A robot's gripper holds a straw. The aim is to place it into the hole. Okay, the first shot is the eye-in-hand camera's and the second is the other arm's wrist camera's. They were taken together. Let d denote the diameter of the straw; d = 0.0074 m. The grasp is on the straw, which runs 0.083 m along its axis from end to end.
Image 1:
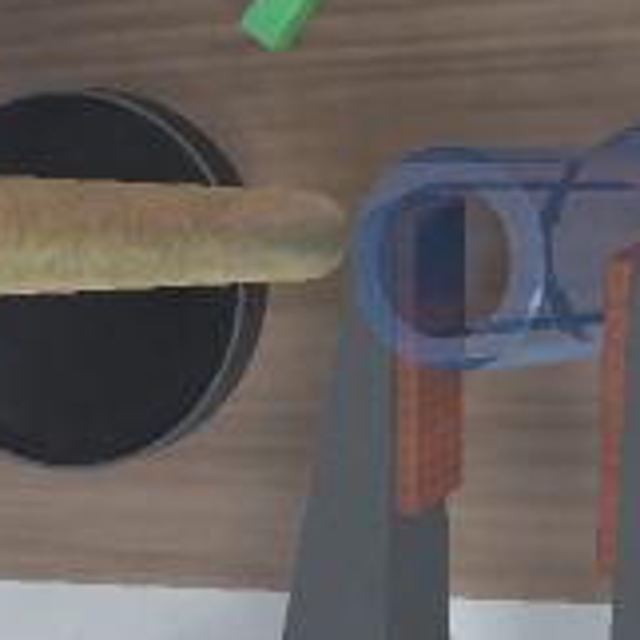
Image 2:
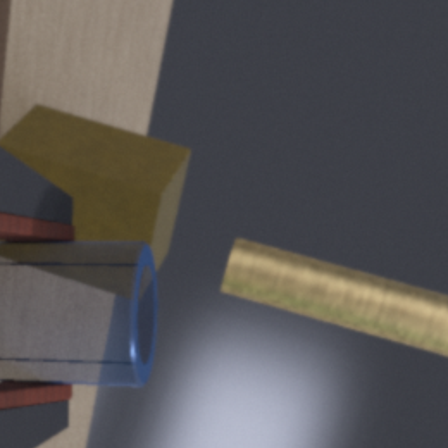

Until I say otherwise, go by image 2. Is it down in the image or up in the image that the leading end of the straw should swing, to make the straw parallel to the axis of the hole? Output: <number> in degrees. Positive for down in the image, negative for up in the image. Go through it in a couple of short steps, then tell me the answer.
Leading end at (228, 264)
20 mm back along its center line: (378, 306)
If it were straight, that would be at (386, 265)
The difference has a component of 40.5 px down in the image
At about 7.78 px/mm, that's 40.5 / 7.78 = 5.2 mm
Its tail end leans asin(5.2 / 20) = 15° that way, so its leading end points up in the image
Answer: 15
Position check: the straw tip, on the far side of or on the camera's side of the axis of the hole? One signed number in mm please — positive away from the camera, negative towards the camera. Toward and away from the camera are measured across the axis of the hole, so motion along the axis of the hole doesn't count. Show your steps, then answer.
Image 2: leading end at (228, 264), hole at (146, 314)
Image 1: leading end at (306, 235), hole at (442, 260)
Let g be the gap along the axis, d the offset away from image 2's camera, and s the offset downward in image 2
s ≈ -6.8 mm
In image 2 it looks 10.8 mm out along the axis: 0.99 g + 0.17 d = 10.8
In image 1 it looks -2.7 mm across the axis (down is positive): -0.98 d + 0.21 s = -2.7
Solving: g = 10.7 mm, d = 1.3 mm
Answer: 1.3
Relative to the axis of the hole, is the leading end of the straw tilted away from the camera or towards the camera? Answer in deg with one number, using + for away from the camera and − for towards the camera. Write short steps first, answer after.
If it were straight, the straw would be seen about 85° from end-on
It's seen about 88° from end-on
Its tail end leans 88 - 85 = 3° away from the camera, so its leading end points towards the camera
Answer: -3
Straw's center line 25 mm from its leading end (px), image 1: (192, 235)
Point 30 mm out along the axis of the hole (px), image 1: (230, 271)
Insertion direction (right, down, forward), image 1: [0.67, -0.03, 0.74]
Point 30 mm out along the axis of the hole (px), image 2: (378, 319)
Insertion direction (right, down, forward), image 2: [-0.97, -0.03, 0.23]
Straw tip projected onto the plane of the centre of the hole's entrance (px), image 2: (148, 263)
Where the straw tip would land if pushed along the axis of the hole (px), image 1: (377, 232)
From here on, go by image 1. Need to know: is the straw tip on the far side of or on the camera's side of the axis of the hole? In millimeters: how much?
6.4 mm to the far side
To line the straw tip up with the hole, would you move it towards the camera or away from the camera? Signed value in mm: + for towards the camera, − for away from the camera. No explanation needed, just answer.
6.4
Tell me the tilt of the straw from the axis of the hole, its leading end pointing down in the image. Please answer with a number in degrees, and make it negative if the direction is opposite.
0
